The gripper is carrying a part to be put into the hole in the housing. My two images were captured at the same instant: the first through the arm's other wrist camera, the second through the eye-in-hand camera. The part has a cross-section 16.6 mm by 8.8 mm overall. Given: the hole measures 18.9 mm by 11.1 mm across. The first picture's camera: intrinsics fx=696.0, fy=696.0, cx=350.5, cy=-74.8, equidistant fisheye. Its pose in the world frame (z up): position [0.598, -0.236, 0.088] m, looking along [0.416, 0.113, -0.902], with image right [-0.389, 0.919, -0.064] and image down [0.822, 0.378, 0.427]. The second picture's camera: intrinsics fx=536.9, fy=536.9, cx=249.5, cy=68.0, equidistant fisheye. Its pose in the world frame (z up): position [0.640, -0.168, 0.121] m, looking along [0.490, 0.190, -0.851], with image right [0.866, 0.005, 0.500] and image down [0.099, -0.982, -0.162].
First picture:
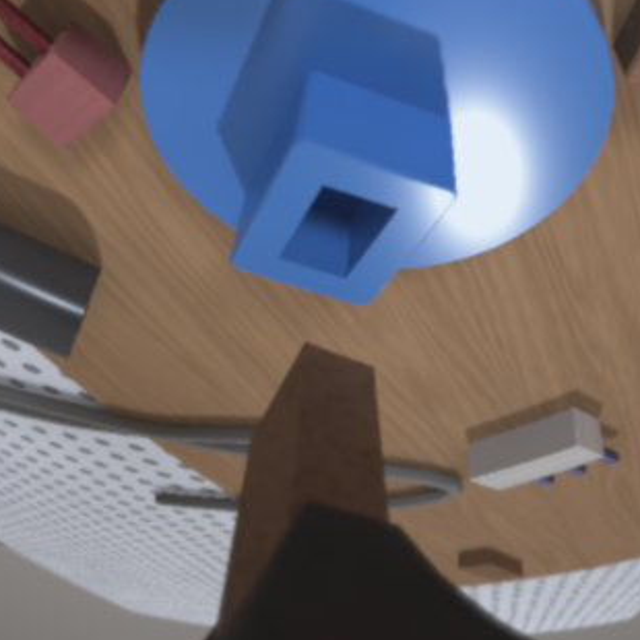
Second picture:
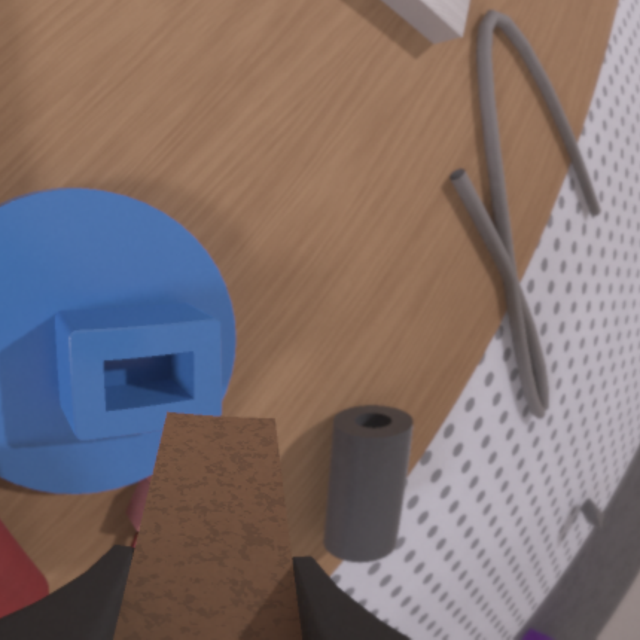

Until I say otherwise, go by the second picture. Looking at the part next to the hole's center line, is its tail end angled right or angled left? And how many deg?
29° left
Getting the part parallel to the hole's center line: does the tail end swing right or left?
Right
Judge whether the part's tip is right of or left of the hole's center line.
Right
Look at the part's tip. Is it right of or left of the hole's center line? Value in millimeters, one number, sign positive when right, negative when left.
+2
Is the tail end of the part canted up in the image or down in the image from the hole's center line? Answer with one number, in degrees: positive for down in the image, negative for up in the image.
+7
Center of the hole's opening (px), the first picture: x=335, y=235
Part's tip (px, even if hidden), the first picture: x=311, y=401
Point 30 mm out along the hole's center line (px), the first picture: x=314, y=421
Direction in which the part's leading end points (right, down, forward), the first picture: [-0.02, 0.07, 1.00]
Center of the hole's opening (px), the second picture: x=150, y=381
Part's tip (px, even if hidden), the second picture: x=219, y=436
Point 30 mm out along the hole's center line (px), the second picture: x=219, y=447
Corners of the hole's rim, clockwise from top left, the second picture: x=103, y=360, x=193, y=350, x=194, y=399, x=105, y=411
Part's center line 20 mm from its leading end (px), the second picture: x=215, y=518
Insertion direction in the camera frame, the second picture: [-0.50, 0.16, 0.85]
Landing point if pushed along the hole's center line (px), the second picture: x=159, y=380
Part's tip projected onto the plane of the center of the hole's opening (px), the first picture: x=329, y=242
